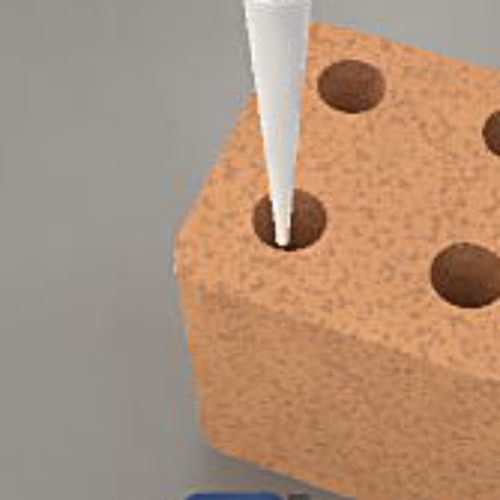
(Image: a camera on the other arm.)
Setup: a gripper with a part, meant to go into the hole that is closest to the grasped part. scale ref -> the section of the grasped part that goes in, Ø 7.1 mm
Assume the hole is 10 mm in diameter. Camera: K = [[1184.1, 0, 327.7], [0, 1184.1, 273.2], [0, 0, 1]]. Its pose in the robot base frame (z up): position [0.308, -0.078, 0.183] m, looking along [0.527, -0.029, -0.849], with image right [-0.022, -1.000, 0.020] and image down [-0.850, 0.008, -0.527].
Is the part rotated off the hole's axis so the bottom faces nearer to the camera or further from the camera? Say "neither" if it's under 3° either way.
neither
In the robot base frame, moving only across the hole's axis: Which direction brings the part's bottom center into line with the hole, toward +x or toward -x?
+x
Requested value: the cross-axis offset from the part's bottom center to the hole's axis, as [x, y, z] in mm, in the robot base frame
[3.5, -0.9, 0.0]
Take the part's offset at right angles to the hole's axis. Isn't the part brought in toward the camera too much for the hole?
Yes
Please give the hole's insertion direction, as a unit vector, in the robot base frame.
[0.00, 0.00, -1.00]
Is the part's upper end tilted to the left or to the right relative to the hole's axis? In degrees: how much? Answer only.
0°
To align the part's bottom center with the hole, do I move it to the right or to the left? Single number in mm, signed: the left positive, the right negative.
-0.9
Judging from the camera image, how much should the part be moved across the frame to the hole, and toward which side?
0.9 mm toward the right
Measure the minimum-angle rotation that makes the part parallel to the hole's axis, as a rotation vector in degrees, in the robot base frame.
[0, 0, 0]
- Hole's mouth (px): (289, 219)
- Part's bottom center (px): (282, 241)
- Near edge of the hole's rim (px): (290, 251)
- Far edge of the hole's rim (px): (289, 188)
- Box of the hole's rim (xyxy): [251, 188, 327, 251]
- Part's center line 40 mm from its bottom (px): (278, 24)
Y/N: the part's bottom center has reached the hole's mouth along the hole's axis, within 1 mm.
Yes
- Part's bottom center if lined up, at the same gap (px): (289, 218)
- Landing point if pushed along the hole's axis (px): (282, 241)
